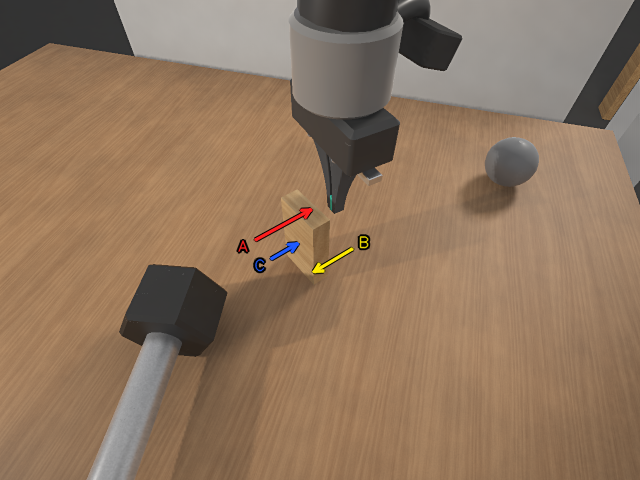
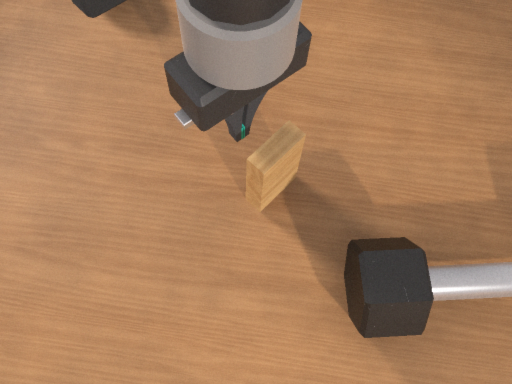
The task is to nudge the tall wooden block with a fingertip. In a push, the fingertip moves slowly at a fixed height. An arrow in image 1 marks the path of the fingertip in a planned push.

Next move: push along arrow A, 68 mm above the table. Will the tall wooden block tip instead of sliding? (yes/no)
yes
